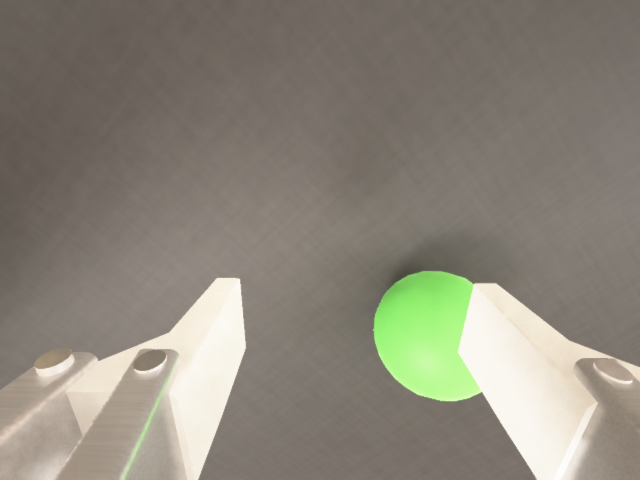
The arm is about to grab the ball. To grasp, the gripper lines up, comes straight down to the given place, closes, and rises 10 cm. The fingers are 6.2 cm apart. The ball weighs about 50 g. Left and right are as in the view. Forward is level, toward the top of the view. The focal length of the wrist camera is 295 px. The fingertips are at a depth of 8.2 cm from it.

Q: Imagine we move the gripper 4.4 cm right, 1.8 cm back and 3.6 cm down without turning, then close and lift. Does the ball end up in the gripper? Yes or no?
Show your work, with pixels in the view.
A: Open fingertips: (374, 300) and (525, 303)
Their height above the table: 3.1 cm
Way in: clear.
The fingers overlap it by 2.2 cm from their tips.
Width at the pads: 5.0 cm
Once gripped, the pads press on it about 20° from head-on.
Weight: about 50 g
Center of mass: (435, 331), 1.7 cm horizontally from the middle of where it's gripped
The pads can hold that.
Answer: Yes

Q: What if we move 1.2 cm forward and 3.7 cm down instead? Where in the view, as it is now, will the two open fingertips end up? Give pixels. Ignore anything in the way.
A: (264, 231) and (426, 234)

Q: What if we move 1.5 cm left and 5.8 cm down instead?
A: (241, 240) and (376, 243)

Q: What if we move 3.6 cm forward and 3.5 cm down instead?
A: (258, 165) and (437, 169)

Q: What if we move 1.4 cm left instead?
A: (191, 314) and (413, 319)

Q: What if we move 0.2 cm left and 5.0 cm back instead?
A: (251, 439) and (434, 443)

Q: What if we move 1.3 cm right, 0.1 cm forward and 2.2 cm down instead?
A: (295, 275) and (474, 278)
